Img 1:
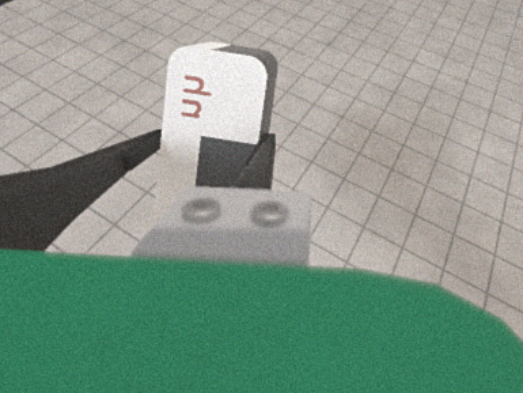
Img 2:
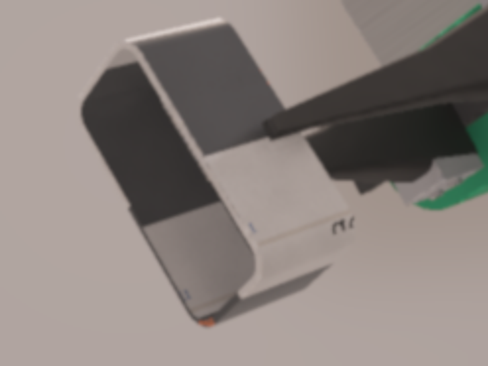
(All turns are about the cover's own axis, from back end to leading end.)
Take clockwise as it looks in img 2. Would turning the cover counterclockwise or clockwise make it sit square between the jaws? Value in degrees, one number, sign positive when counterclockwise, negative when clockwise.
-7
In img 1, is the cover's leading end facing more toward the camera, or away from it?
Away
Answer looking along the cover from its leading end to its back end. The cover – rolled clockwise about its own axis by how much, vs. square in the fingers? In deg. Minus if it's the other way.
-7
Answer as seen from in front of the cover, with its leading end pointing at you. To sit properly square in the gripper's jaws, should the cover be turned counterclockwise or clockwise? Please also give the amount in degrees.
7 deg clockwise
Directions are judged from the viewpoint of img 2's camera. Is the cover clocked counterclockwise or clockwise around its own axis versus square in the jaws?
Counterclockwise
